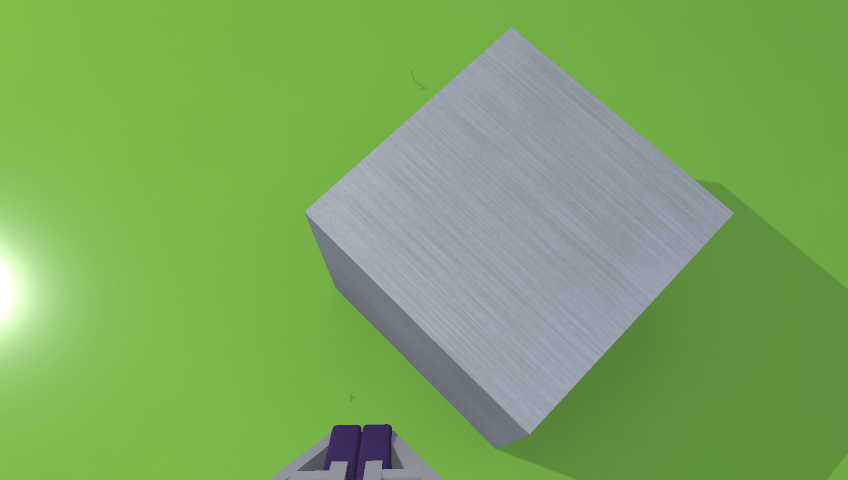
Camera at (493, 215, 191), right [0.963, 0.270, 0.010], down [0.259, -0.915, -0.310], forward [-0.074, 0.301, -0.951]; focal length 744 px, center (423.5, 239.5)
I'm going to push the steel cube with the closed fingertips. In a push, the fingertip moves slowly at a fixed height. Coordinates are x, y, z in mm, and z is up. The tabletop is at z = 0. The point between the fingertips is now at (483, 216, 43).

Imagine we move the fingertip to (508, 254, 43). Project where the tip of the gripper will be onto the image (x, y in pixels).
(535, 308)

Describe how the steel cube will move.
It slides, and turns counterclockwise by about 25° (seen from above).
